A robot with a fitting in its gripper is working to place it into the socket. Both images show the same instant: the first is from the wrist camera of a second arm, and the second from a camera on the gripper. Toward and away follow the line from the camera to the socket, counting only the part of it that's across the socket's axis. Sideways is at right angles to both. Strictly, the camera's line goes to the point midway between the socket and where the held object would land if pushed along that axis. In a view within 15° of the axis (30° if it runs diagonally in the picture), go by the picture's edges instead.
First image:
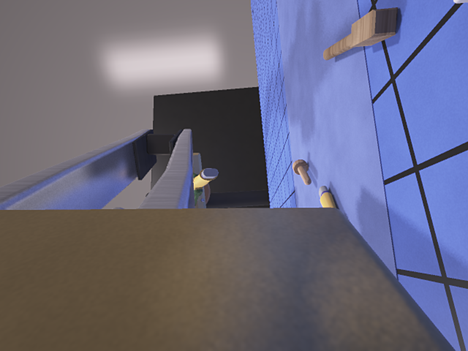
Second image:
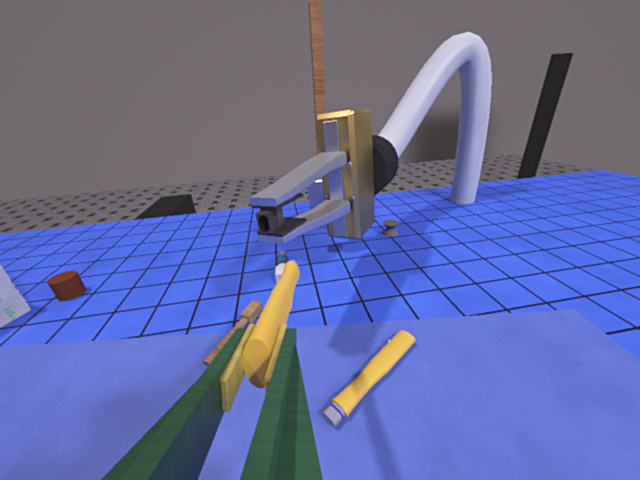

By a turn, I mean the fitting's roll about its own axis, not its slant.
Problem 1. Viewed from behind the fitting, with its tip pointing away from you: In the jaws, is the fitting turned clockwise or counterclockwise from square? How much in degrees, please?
6° counterclockwise
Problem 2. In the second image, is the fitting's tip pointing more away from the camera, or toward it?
Away
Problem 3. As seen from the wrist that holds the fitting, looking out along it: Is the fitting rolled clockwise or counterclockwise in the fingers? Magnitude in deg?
6° counterclockwise
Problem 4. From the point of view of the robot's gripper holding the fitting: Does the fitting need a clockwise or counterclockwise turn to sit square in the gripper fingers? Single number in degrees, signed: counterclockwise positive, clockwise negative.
-6
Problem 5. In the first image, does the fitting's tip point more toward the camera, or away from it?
Toward
